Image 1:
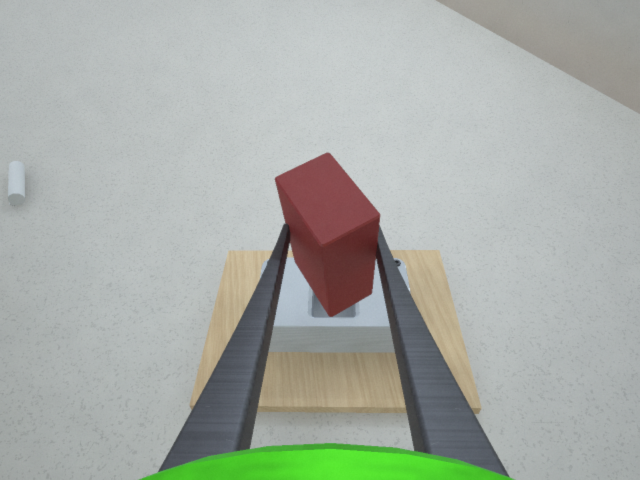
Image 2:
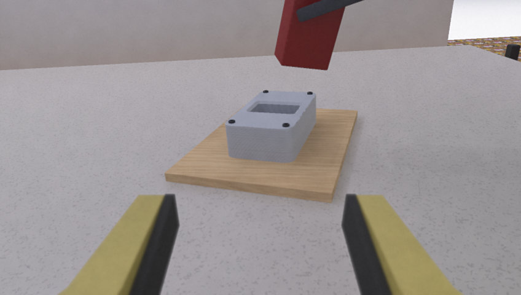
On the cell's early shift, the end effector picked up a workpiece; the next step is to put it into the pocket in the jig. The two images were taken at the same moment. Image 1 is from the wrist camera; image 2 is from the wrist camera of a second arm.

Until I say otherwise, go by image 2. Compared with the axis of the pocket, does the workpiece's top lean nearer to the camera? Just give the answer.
yes
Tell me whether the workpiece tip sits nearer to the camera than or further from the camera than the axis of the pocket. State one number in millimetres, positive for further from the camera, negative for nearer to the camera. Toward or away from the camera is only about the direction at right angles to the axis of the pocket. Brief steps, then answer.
Image 2: tip at [300, 62], pocket at [274, 106]
Image 1: tip at [332, 276], pocket at [333, 289]
Let g be the gap along the axis, d the offset away from image 2's camera, and s the offset to the right in image 2
s ≈ 20.2 mm
In image 2 it looks 30.8 mm out along the axis: 0.95 g + 0.31 d - 0.01 s = 30.8
In image 1 it looks -0.5 mm across the axis (right is positive): 0.96 d + 0.28 s = -0.5
Solving: g = 34.7 mm, d = -6.4 mm
=> -6.4
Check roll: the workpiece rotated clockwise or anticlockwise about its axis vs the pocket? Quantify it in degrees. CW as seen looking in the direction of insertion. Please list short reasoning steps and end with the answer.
Across its tip, its midline runs from [278, 60] to [321, 64]
Matched to the pocket, that would run from [278, 56] to [322, 68]
So it's rolled about 31° anticlockwise
=> 31 degrees anticlockwise
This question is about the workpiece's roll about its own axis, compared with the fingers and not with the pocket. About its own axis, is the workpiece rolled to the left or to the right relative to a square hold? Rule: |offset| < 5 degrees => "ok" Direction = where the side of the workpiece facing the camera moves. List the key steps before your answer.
Across its tip, its midline runs from [278, 60] to [321, 64]
Square in the fingers, that would run from [278, 56] to [322, 68]
So it's rolled about 31° to the right
=> right
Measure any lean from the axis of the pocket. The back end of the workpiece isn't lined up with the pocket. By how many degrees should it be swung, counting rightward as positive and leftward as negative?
-14°
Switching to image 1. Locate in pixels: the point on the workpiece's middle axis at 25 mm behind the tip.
[330, 250]
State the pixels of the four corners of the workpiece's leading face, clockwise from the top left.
[295, 261], [334, 240], [371, 293], [330, 316]
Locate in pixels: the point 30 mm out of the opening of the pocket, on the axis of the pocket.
[333, 252]
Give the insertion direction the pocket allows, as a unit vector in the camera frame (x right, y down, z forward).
[0.02, 0.73, 0.69]
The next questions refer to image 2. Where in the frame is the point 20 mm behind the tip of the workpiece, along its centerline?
[306, 34]
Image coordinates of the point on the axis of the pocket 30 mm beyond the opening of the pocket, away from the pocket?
[272, 68]
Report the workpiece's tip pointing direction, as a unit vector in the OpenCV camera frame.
[-0.17, 0.84, 0.52]
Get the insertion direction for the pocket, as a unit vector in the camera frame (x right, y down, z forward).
[0.06, 0.91, 0.41]
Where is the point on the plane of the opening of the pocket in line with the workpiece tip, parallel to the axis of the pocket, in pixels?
[301, 108]
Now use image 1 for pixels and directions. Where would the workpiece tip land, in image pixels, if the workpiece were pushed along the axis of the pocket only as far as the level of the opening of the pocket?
[332, 320]
